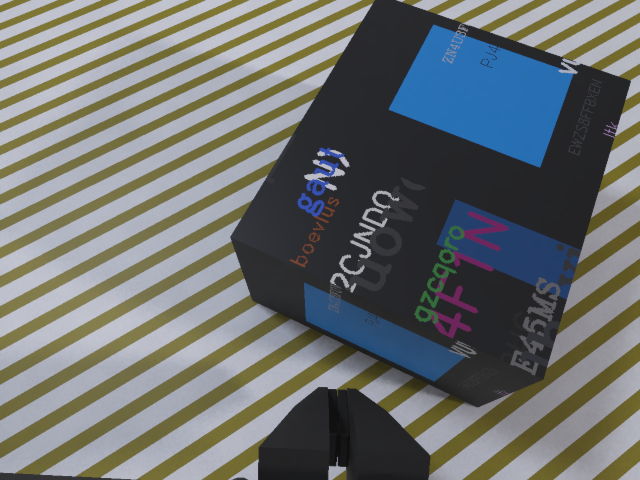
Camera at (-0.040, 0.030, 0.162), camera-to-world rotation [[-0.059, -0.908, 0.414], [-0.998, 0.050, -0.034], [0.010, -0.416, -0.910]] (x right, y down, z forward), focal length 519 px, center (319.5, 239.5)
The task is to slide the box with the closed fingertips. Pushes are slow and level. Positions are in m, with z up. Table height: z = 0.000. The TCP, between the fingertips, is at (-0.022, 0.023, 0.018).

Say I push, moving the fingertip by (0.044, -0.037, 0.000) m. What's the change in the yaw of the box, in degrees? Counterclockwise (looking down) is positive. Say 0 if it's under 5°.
17
